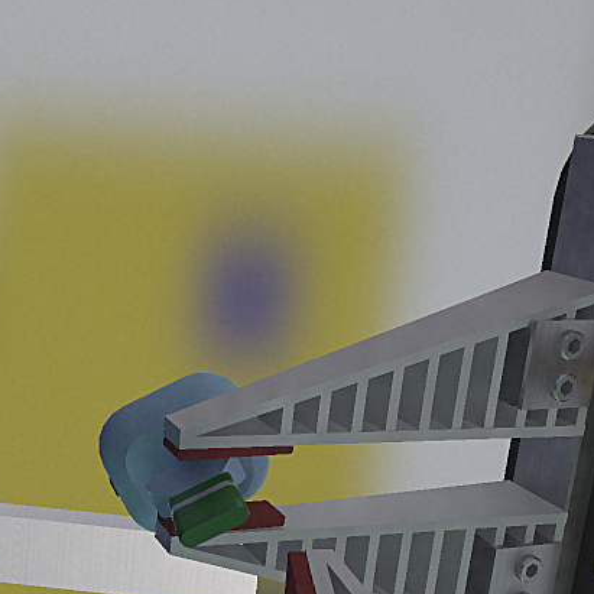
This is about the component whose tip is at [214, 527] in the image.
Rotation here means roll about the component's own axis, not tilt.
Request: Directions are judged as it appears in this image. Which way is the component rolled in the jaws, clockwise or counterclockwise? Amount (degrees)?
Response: 29.7° counterclockwise

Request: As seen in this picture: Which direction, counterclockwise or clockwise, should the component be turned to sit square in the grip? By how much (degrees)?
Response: 29.7° clockwise
